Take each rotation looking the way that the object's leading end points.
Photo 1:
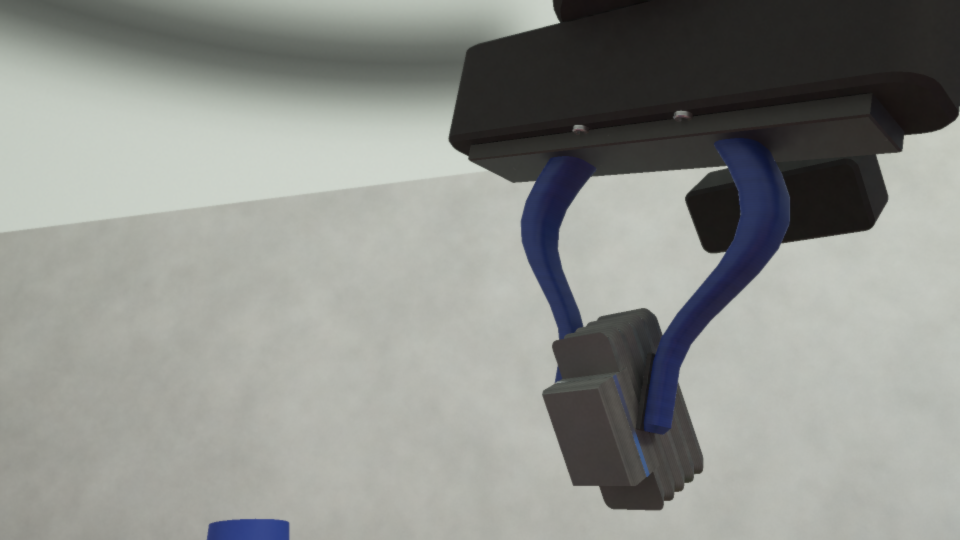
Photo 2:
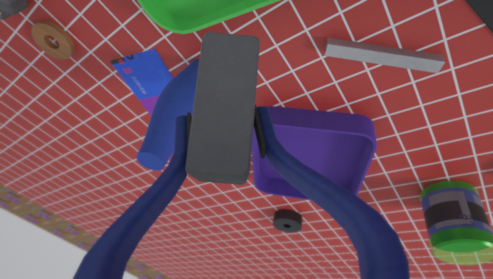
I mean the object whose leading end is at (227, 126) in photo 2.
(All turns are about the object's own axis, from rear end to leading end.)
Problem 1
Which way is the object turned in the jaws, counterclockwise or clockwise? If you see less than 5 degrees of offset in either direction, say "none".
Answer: Clockwise
